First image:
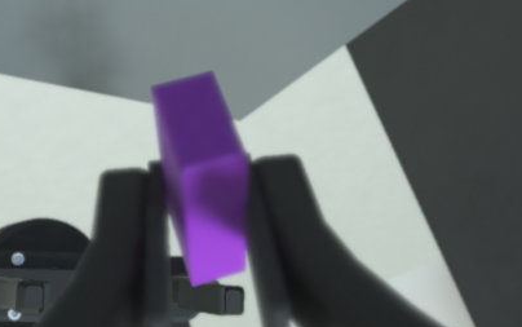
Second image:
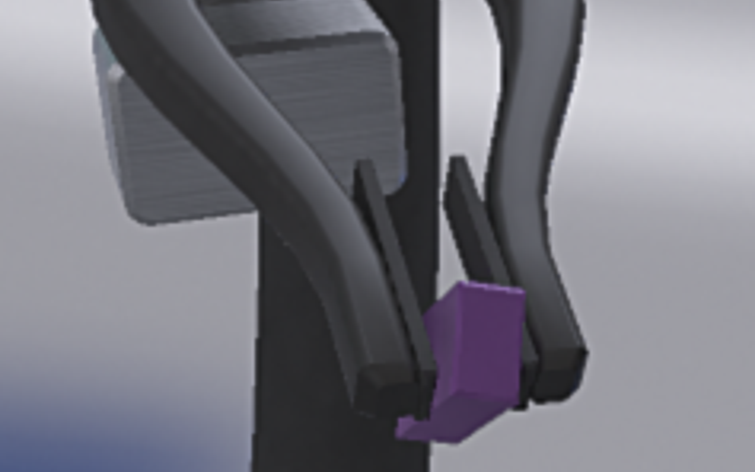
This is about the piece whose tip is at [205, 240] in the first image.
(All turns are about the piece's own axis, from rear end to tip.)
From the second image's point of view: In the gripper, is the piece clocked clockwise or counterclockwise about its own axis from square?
clockwise

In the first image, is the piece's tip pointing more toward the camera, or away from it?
away

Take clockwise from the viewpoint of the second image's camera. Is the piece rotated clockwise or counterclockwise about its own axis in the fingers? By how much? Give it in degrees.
12° clockwise
